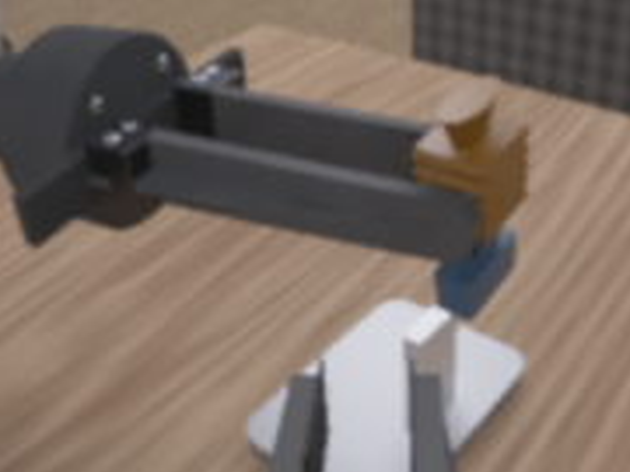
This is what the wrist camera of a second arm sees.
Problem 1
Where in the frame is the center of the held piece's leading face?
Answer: (476, 287)
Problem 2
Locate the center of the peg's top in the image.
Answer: (431, 320)
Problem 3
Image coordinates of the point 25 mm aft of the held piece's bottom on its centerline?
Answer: (474, 223)
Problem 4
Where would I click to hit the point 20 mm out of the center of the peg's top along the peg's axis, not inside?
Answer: (431, 269)
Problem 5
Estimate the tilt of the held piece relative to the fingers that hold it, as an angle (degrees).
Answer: 89
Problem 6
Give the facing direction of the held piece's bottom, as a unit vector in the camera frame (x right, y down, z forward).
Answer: [0.07, 0.79, 0.61]
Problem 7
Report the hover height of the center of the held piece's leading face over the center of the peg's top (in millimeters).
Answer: 13.4
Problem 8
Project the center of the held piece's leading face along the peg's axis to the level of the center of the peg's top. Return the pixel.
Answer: (475, 321)
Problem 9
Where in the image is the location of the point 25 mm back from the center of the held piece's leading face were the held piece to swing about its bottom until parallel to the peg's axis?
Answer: (480, 218)
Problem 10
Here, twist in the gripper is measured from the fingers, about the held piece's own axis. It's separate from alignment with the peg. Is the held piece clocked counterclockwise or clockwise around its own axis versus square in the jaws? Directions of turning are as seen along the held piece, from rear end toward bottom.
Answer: Clockwise
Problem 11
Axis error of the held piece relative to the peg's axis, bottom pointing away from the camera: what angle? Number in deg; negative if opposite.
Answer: 6
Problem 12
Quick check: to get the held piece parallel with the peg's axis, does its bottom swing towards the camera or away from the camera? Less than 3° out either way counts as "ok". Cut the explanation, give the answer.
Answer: Towards
